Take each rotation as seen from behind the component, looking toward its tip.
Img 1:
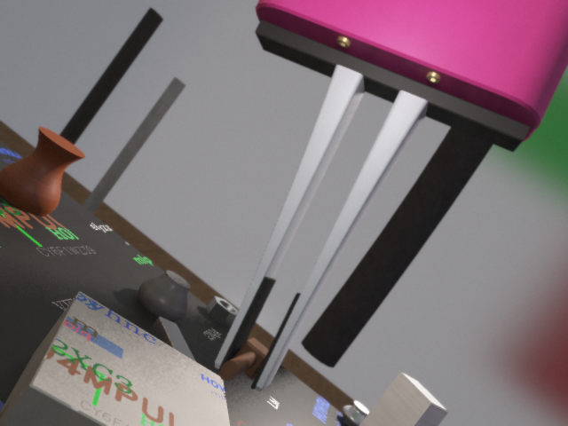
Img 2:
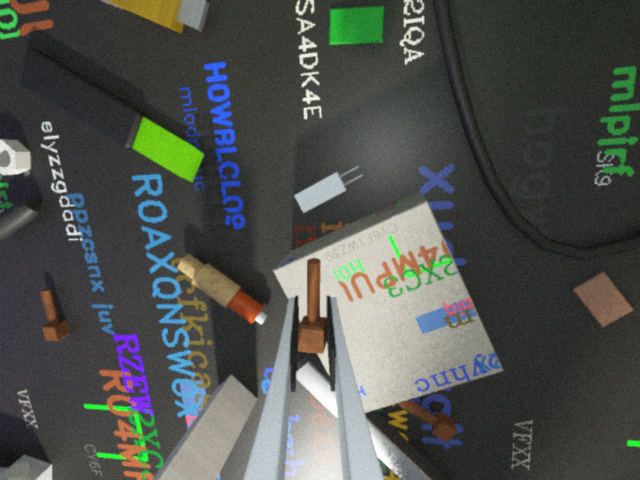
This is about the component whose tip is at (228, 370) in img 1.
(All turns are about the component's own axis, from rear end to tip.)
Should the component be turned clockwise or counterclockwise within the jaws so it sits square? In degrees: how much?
clockwise, 11.4°
